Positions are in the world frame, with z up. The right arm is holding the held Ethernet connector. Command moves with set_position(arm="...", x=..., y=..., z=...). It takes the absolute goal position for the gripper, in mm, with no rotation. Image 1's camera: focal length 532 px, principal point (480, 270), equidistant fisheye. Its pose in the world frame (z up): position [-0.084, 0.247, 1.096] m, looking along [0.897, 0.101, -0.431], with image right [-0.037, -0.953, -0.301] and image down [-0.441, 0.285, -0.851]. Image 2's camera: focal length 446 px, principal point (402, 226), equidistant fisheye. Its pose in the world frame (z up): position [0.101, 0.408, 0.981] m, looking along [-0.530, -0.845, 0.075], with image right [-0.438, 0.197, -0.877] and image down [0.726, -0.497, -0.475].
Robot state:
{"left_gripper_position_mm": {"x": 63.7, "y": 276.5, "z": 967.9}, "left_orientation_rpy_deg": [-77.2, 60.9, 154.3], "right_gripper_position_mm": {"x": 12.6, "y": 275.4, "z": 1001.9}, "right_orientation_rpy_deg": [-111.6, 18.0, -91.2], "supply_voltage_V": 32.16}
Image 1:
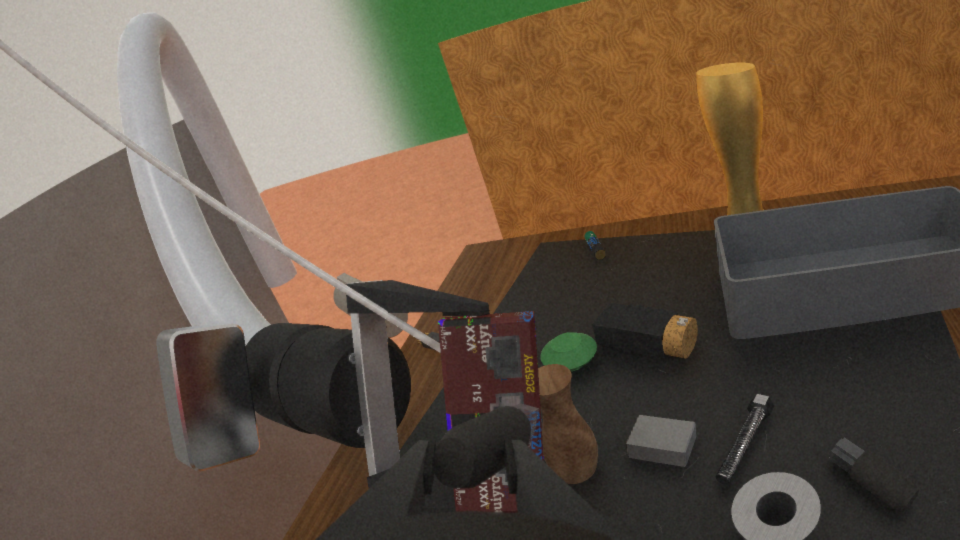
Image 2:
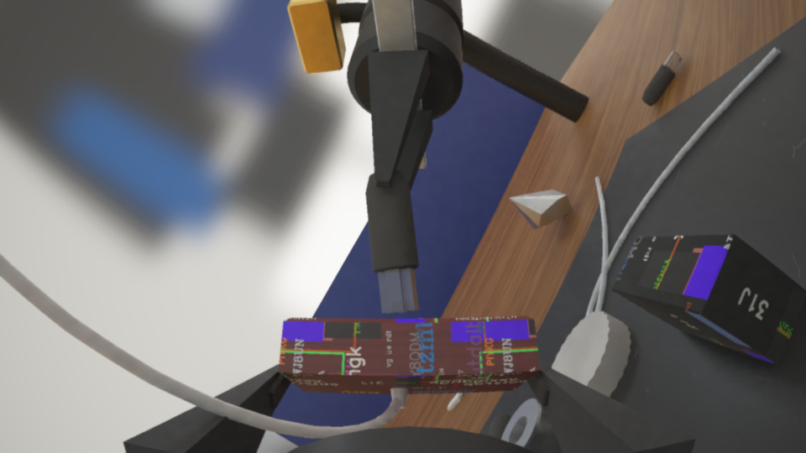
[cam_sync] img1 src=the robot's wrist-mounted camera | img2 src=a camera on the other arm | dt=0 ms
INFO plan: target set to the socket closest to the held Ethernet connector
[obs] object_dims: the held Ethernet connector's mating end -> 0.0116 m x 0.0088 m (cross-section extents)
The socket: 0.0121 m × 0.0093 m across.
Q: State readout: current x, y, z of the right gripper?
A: {"x": 12.6, "y": 275.4, "z": 1001.9}

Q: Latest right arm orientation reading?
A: [-111.6, 18.0, -91.2]

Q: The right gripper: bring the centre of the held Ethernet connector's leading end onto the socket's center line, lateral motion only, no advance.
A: set_position(arm="right", x=13.3, y=280.7, z=1003.2)
